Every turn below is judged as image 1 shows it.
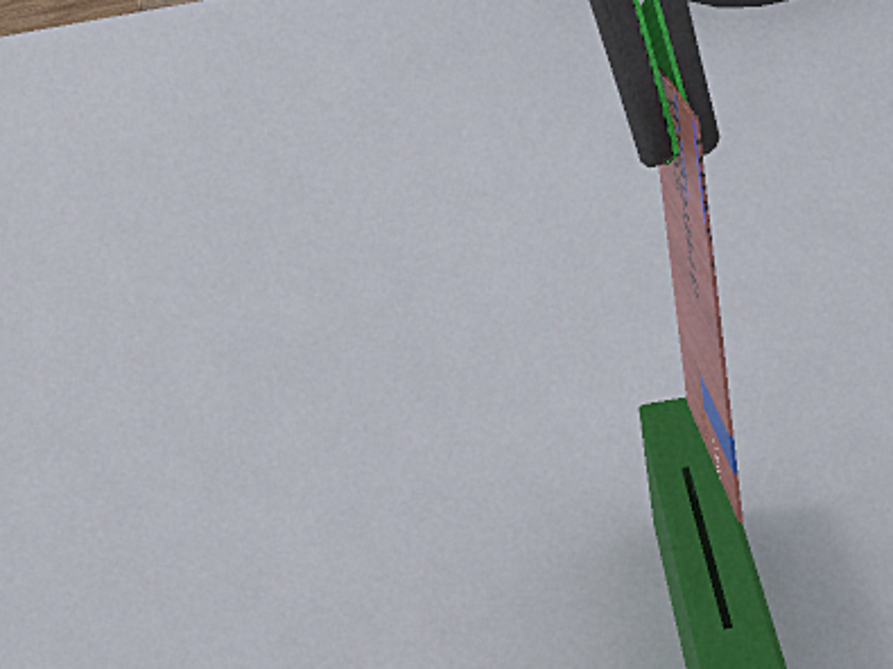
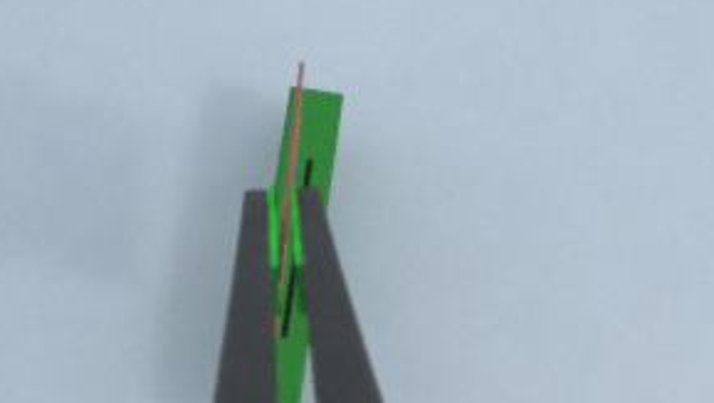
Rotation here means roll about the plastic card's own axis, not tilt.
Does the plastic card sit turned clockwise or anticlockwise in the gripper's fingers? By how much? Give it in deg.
clockwise, 10°
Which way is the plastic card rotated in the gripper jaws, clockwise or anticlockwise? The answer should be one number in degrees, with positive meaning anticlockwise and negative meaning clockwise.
-10
